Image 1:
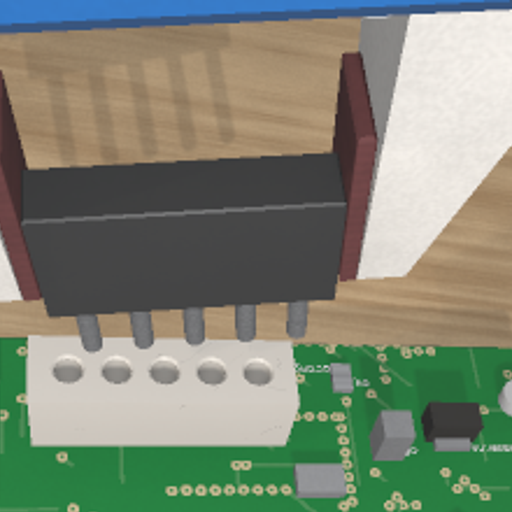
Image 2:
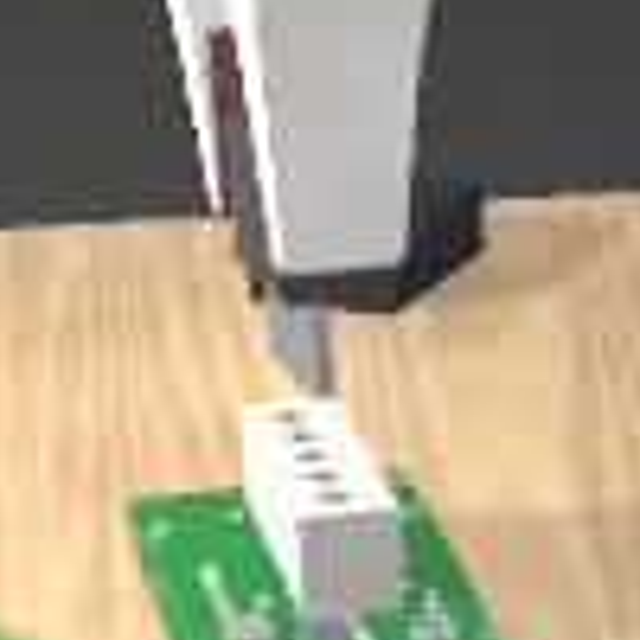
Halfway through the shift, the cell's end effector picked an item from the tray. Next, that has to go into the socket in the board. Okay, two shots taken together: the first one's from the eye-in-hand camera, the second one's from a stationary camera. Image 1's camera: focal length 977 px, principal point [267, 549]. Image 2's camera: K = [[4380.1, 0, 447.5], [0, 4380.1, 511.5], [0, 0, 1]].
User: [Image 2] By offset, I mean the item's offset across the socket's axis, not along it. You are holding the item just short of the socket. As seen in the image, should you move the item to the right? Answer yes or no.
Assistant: Yes
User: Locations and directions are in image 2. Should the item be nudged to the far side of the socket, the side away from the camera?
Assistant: Yes
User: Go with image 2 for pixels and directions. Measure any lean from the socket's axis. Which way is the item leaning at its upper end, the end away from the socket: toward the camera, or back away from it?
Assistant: Back away from it
